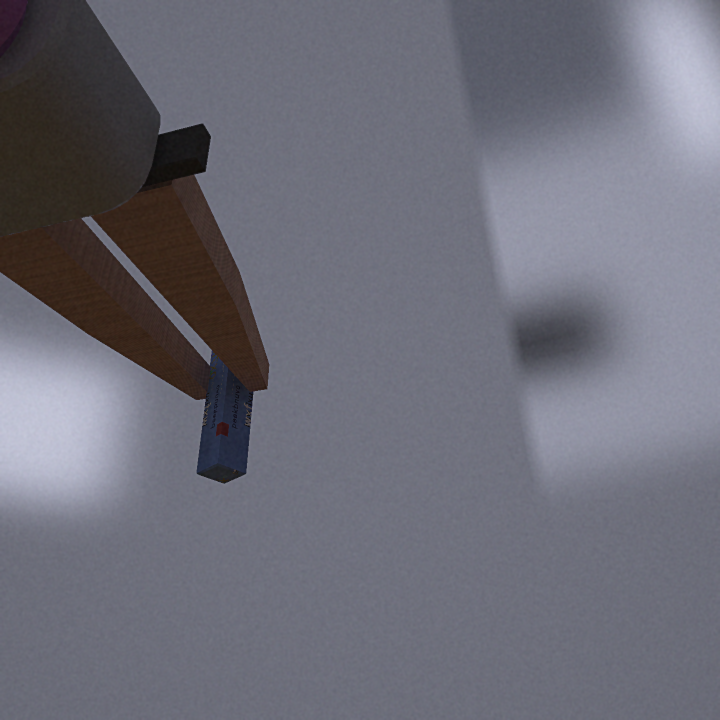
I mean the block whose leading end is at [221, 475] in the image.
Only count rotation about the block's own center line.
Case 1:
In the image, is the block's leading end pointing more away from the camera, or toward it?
toward

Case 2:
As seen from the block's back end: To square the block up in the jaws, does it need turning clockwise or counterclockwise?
counterclockwise
